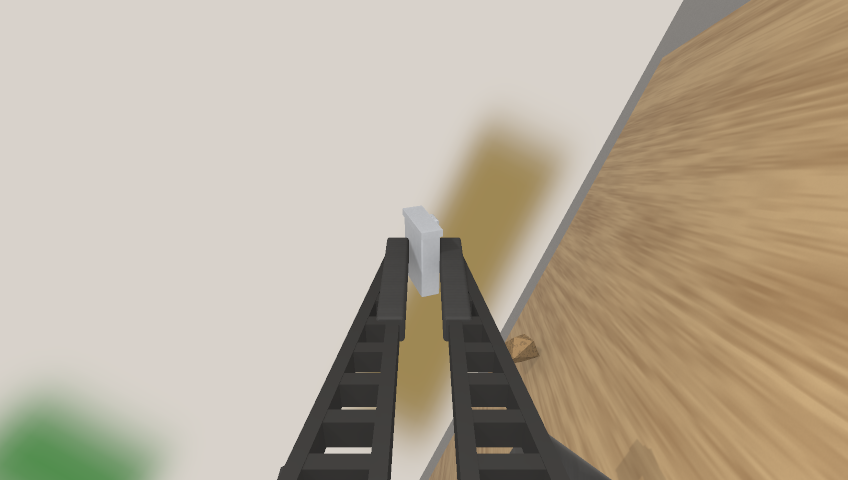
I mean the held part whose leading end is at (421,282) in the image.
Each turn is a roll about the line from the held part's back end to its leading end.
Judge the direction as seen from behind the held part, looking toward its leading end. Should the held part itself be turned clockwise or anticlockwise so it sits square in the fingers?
clockwise

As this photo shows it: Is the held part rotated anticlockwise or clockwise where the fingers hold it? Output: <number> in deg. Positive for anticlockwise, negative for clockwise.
20

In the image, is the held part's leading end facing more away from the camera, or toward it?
away
